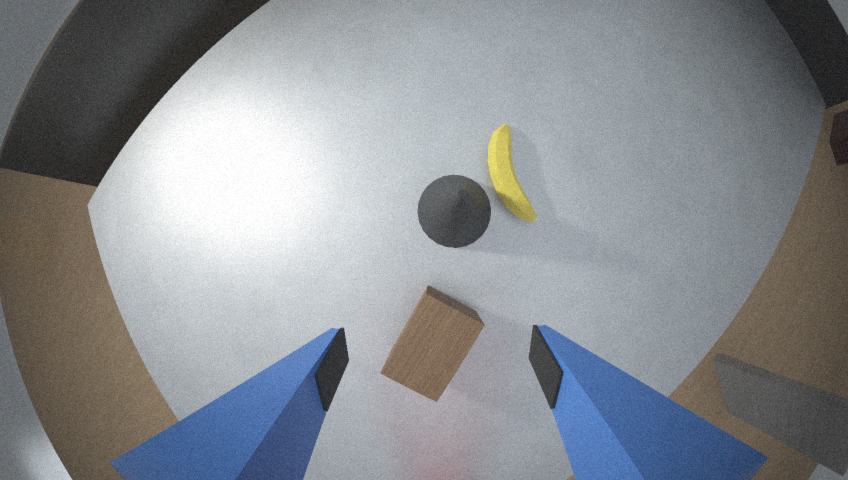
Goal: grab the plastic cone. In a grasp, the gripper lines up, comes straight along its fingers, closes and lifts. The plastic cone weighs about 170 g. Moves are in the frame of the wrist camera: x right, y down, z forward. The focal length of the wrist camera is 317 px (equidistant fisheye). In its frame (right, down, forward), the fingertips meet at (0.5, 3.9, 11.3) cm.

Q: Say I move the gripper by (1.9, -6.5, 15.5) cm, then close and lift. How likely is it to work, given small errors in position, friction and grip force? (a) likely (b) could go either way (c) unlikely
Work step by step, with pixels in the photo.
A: Open fingertips: (411, 210) and (493, 209)
Their height above the table: 6.7 cm
Way in: clear.
The fingers overlap it by 2.7 cm from their tips.
Width at the pads: 3.1 cm
Once gripped, the pads press on it about 20° from head-on.
Weight: about 170 g
Center of mass: (456, 207)
The pads can hold that.
Answer: a
